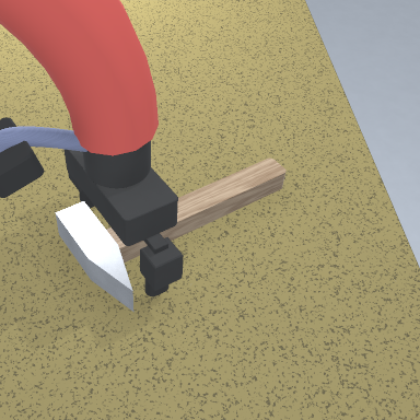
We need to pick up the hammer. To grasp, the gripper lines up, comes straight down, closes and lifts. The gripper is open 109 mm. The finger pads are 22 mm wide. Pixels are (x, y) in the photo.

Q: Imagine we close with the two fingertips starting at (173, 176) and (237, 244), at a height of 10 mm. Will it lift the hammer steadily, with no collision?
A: No
